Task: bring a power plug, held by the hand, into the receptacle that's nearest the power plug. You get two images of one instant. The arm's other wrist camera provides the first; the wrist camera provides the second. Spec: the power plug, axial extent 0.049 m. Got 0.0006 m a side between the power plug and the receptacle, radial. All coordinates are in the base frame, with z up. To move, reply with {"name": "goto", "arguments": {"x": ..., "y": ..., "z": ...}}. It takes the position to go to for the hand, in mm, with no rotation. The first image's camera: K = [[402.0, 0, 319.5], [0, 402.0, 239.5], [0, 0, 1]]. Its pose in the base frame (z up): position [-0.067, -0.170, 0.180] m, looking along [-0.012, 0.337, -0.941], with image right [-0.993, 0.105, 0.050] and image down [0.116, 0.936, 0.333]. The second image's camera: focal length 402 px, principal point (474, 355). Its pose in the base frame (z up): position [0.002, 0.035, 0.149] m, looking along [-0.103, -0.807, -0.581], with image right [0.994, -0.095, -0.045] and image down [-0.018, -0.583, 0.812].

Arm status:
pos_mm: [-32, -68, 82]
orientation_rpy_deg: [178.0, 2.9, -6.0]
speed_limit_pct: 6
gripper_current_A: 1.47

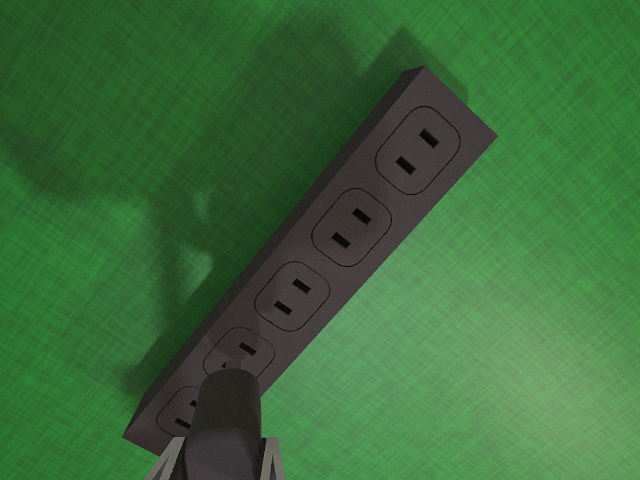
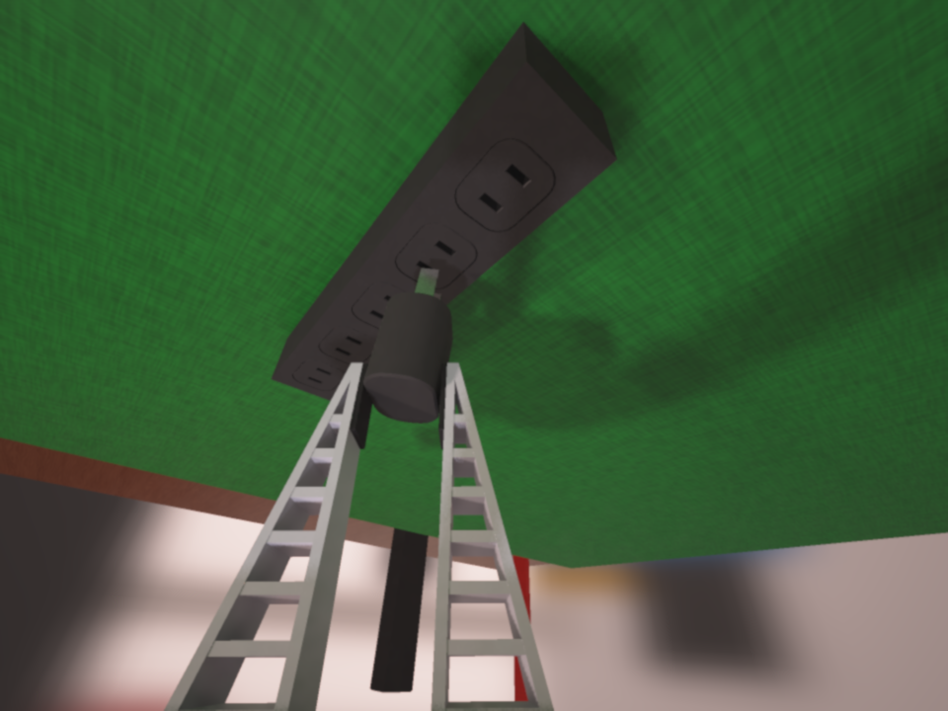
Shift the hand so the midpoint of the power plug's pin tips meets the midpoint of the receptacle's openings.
{"name": "goto", "arguments": {"x": -32, "y": -67, "z": 70}}
